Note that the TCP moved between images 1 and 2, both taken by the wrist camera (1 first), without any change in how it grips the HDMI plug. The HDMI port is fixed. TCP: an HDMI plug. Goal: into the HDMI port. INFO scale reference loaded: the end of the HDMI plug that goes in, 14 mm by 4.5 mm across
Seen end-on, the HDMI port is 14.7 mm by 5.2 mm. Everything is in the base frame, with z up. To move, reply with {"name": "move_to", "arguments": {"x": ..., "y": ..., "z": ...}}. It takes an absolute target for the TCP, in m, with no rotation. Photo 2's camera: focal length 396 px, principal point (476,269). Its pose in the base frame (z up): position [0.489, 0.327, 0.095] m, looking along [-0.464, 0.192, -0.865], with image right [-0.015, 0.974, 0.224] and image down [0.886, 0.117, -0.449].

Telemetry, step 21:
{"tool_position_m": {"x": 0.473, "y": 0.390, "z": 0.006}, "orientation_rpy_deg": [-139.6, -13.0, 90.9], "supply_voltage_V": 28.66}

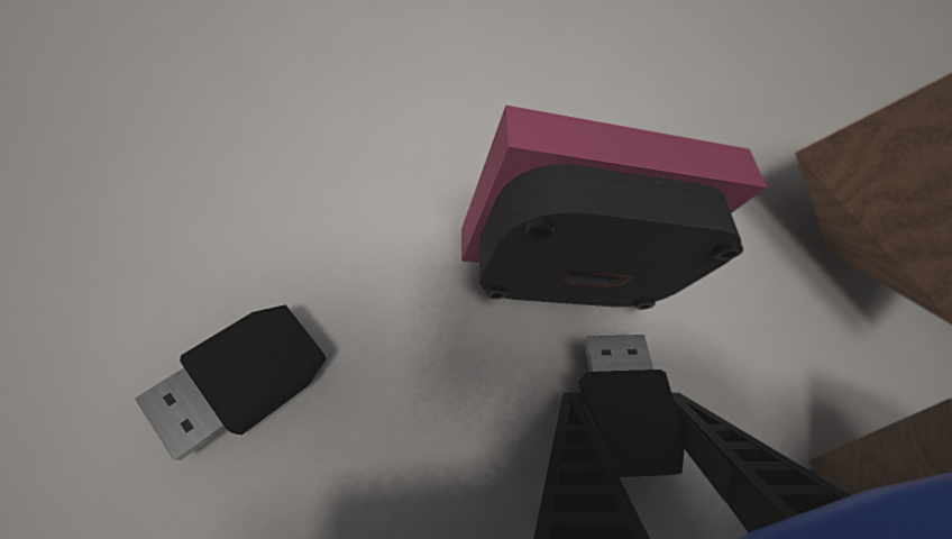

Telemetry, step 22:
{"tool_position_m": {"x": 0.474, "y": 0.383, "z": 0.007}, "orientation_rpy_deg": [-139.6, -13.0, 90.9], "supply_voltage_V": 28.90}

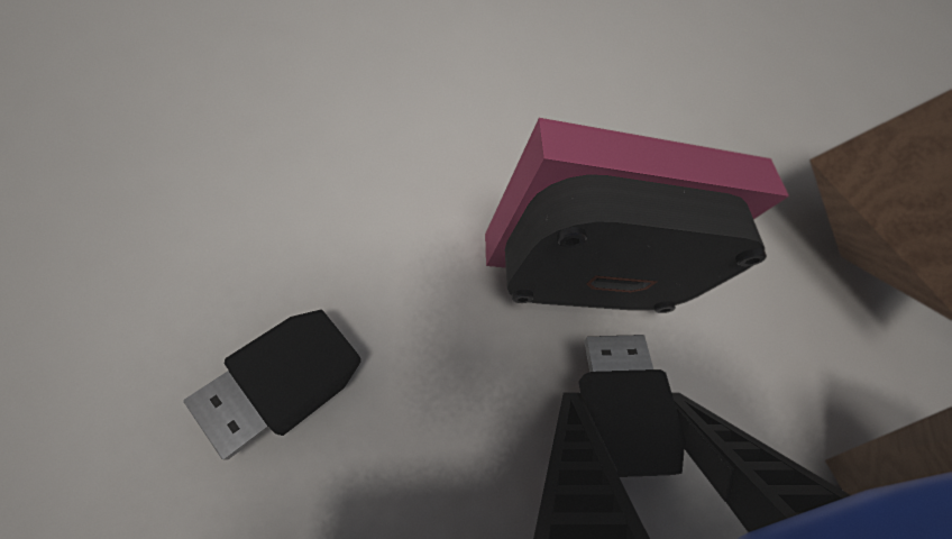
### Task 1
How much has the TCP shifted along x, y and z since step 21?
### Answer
{"x": 0.001, "y": -0.007, "z": 0.001}

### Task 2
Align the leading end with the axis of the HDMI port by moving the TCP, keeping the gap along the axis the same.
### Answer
{"name": "move_to", "arguments": {"x": 0.474, "y": 0.383, "z": 0.013}}
